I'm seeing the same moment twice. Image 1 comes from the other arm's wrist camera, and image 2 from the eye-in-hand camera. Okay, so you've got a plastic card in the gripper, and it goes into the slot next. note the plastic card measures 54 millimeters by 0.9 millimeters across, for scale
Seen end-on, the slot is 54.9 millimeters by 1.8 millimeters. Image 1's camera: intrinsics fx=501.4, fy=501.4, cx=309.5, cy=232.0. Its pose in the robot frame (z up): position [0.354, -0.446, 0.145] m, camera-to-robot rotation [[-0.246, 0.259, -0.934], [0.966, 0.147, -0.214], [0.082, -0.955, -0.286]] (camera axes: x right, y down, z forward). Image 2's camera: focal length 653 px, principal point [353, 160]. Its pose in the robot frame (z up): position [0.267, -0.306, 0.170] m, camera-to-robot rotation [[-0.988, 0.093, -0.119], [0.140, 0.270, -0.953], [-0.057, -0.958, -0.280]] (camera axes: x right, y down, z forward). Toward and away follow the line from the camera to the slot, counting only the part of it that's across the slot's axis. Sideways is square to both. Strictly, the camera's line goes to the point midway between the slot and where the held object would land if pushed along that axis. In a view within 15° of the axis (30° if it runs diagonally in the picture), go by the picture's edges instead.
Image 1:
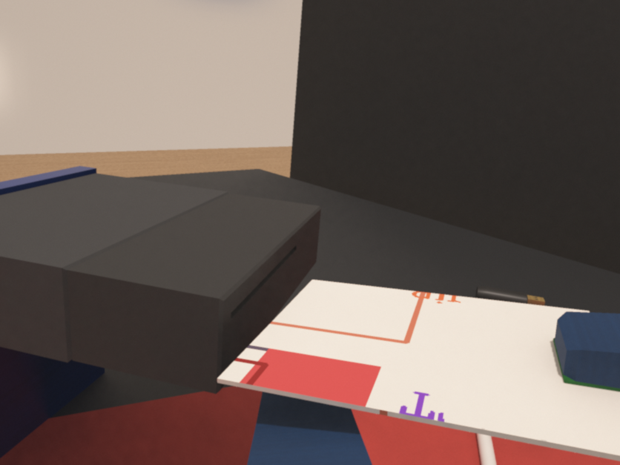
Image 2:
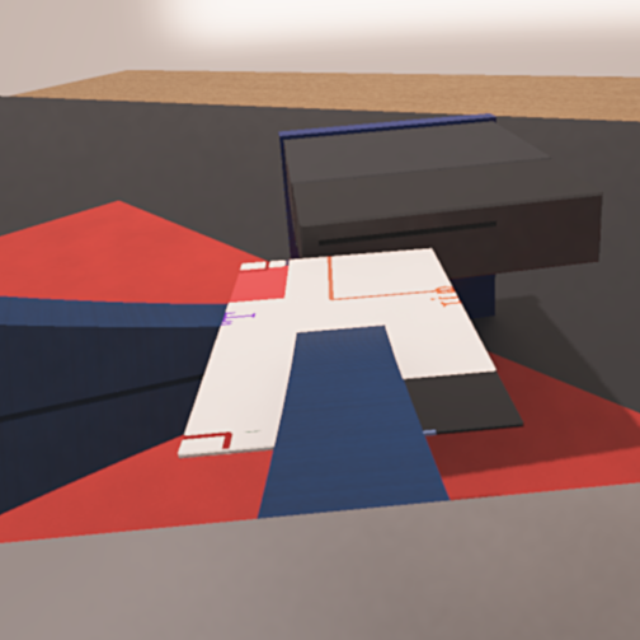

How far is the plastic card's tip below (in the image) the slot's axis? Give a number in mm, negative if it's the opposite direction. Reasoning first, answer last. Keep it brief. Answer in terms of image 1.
Leading end at [274, 320], slot at [269, 275]
Gap along the axis ≈ 8.9 mm
Pushed straight in, it lands at [238, 313]
Its miss has a component of 42.6 px down in the image
Scale that way ≈ 3.92 px/mm
Offset = 42.6 / 3.92 = 10.9 mm
Answer: 10.9

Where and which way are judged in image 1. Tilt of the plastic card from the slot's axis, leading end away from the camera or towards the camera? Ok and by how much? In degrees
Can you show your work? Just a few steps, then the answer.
If it were straight, the plastic card would be seen about 75° from end-on
It's seen about 69° from end-on
Its back end leans 75 - 69 = 6° towards the camera, so its leading end points away from the camera
Answer: Away, 6 degrees

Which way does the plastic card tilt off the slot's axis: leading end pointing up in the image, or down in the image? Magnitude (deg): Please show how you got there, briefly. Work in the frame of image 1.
Leading end at [274, 320]
50 mm back along its center line: [503, 353]
If it were straight, that would be at [499, 363]
The difference has a component of 12.3 px up in the image
At about 4.93 px/mm, that's 12.3 / 4.93 = 2.5 mm
Its back end leans asin(2.5 / 50) = 3° that way, so its leading end points down in the image
Answer: Down, 3 degrees

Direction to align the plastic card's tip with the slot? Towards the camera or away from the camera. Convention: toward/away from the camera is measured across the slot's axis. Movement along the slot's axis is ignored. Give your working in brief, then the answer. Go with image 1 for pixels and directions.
Image 1: leading end at [274, 320], slot at [269, 275]
Image 2: leading end at [337, 257], slot at [409, 233]
Let g be the gap along the axis, d the offset away from image 1's camera, and s the offset downward in image 1
s ≈ 10.9 mm
In image 1 it looks 2.9 mm out along the axis: 0.96 g + 0.28 d - 0.01 s = 2.9
In image 2 it looks -21.1 mm across the axis (right is positive): 0.62 d - 0.78 s = -21.1
Solving: g = 9.1 mm, d = -20.3 mm
Answer: Away
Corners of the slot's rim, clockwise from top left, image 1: [296, 245], [295, 250], [231, 318], [232, 311]
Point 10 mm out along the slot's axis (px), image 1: [304, 281]
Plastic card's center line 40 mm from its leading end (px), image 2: [342, 316]
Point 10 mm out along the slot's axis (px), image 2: [417, 246]
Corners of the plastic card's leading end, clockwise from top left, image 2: [247, 263], [426, 249], [426, 252], [247, 266]
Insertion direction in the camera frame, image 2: [-0.14, -0.27, 0.95]
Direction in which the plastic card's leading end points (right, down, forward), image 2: [-0.05, -0.18, 0.98]
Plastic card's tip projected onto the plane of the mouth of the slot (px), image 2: [334, 245]
